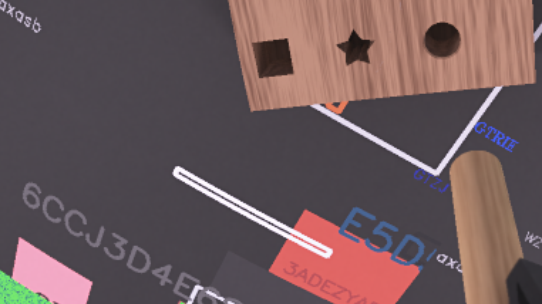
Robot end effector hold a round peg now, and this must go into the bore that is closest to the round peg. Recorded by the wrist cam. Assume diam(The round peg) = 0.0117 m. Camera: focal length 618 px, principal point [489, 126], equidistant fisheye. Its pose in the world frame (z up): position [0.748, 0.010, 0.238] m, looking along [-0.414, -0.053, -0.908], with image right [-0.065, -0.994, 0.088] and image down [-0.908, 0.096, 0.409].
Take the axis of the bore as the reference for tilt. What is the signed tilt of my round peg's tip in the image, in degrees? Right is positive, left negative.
-2°
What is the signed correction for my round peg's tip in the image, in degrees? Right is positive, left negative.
2°
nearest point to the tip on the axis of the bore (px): [449, 149]
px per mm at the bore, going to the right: 2.9
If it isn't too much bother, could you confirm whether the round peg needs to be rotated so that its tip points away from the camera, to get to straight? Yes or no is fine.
Yes
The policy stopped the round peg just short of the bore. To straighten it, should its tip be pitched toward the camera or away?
Its tip should be pitched away from the camera.
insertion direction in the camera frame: [-0.09, -0.41, 0.91]
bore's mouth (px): [442, 40]
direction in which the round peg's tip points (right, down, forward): [-0.13, -0.53, 0.84]
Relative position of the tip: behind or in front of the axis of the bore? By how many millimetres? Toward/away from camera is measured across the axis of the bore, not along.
behind, 6.3 mm
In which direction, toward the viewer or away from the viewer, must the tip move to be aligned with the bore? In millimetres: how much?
toward, 6.3 mm
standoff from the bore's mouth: 85.5 mm
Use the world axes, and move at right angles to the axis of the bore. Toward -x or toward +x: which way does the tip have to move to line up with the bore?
+x
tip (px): [475, 171]
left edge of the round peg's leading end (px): [449, 175]
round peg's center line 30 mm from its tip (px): [493, 267]
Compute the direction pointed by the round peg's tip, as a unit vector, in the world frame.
[0.14, 0.03, -0.99]
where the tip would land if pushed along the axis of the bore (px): [459, 55]
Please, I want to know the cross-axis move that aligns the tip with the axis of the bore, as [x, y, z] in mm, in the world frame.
[6.3, 5.4, 0.0]
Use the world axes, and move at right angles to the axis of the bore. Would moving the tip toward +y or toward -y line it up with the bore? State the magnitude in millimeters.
+y, 5.4 mm
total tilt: 8 deg
